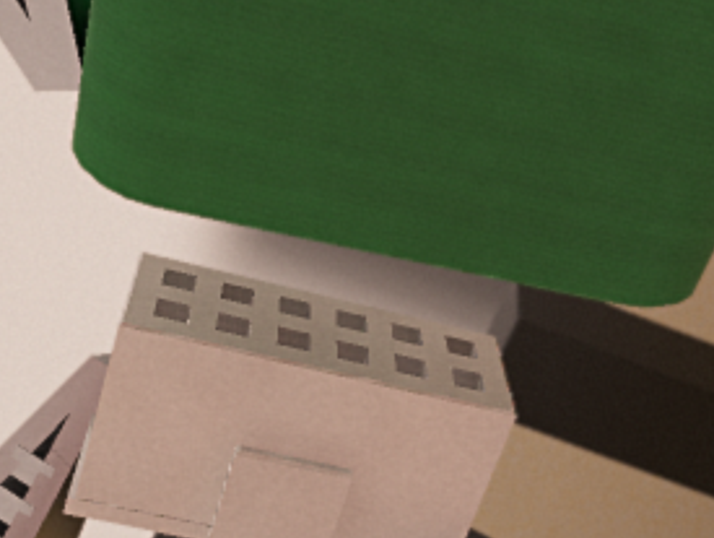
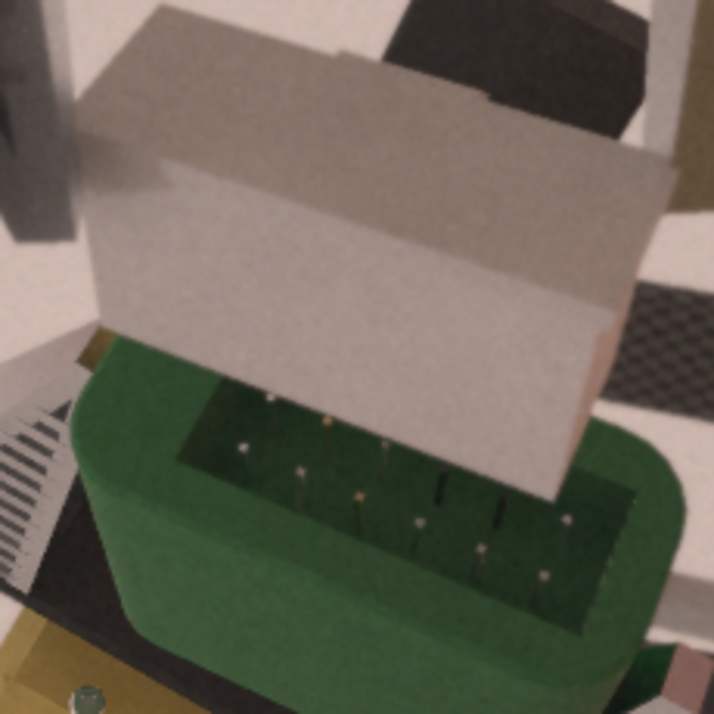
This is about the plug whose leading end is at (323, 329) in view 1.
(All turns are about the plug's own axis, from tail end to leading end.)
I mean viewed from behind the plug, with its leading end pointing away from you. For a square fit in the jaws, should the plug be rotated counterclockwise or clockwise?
counterclockwise

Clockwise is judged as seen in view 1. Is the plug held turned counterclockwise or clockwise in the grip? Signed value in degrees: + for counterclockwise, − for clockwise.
28

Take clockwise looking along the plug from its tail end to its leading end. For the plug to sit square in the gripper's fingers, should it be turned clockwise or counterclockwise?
counterclockwise

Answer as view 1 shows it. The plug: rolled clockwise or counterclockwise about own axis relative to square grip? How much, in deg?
counterclockwise, 28°
